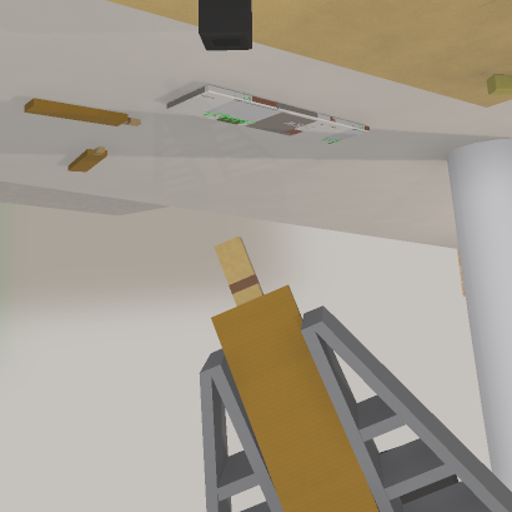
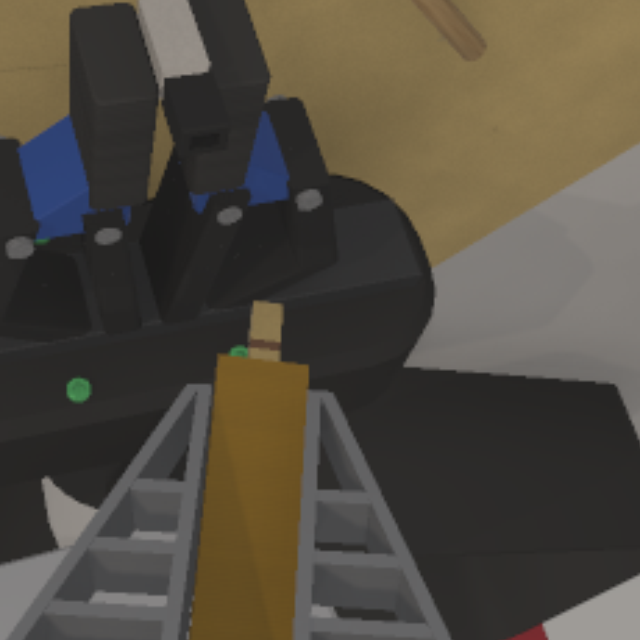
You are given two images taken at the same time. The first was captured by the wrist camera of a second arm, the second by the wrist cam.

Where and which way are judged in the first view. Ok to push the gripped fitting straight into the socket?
No. Swing the gripped fitting's rear end 21 degrees to the left, pivoting on its tip. Shift the gripped fitting 2.2 mm nearer to the camera. Then push it straight in.
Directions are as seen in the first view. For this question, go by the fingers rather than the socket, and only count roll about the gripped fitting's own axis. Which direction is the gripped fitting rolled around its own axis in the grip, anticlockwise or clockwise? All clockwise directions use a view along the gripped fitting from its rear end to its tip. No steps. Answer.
Clockwise
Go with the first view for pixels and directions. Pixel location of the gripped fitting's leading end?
[227, 241]
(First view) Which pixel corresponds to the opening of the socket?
[226, 43]
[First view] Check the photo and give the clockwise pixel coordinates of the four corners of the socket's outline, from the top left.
[210, 39], [238, 38], [241, 46], [214, 47]
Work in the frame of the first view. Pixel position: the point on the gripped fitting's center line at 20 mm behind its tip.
[279, 374]
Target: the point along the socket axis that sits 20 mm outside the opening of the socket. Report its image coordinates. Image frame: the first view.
[226, 172]
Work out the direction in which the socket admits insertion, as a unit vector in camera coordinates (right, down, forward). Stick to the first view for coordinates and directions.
[-0.04, -0.98, 0.22]
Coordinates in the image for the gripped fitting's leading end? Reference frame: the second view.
[267, 307]
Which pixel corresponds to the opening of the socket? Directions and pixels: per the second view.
[204, 142]
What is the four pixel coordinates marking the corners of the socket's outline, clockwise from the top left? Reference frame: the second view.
[191, 137], [219, 133], [217, 146], [189, 150]
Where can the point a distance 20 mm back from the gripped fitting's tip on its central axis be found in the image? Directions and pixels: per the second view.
[256, 442]
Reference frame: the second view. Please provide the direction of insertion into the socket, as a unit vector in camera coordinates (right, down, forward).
[-0.28, -0.86, 0.43]
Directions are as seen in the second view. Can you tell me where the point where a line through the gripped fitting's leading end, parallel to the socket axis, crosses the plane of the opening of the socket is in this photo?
[207, 131]
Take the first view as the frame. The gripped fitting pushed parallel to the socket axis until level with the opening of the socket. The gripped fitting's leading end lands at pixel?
[227, 49]
